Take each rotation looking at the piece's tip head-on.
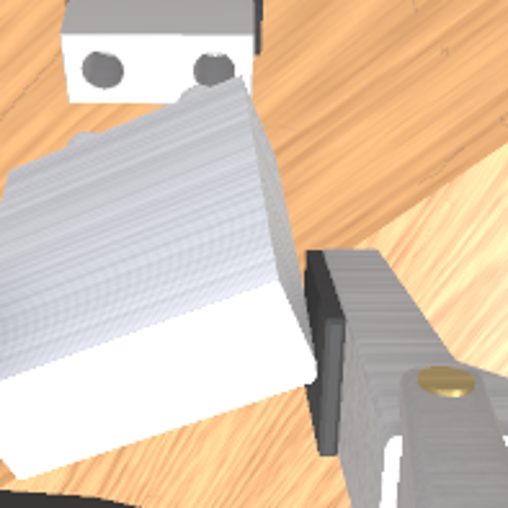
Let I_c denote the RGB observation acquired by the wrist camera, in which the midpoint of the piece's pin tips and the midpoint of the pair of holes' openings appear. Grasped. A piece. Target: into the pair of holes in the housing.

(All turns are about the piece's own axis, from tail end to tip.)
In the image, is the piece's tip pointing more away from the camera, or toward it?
Away

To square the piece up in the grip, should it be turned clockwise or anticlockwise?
Anticlockwise

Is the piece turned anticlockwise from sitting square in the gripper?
No
